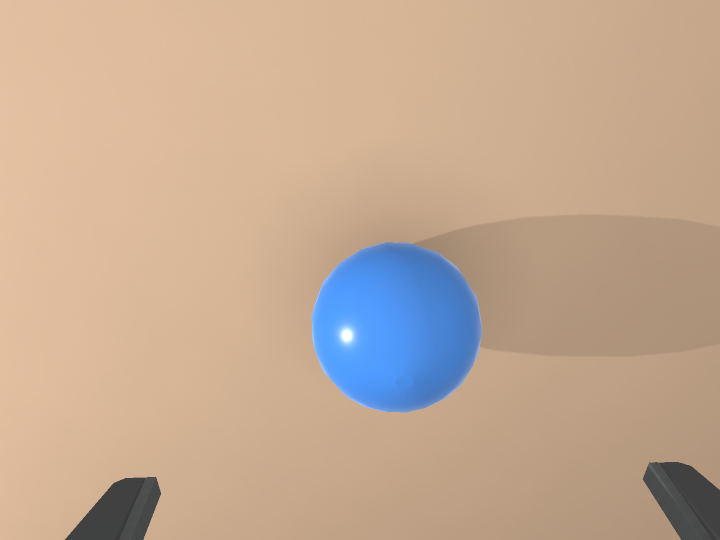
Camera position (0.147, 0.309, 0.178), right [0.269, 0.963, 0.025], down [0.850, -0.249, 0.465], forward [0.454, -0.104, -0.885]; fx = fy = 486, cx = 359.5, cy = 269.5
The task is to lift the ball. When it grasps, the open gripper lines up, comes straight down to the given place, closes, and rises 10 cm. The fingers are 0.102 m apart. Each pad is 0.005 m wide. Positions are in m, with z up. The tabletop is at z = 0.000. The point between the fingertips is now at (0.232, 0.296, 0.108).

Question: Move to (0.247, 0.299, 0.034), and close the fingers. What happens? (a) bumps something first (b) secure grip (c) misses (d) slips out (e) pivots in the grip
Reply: b

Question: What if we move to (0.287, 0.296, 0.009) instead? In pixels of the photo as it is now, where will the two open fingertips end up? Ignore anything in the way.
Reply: (292, 371) and (523, 365)

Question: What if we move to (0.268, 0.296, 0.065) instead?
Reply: (256, 441) and (572, 432)

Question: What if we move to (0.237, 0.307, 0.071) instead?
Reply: (247, 372) and (610, 362)

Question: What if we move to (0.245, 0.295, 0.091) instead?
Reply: (202, 458) and (604, 446)
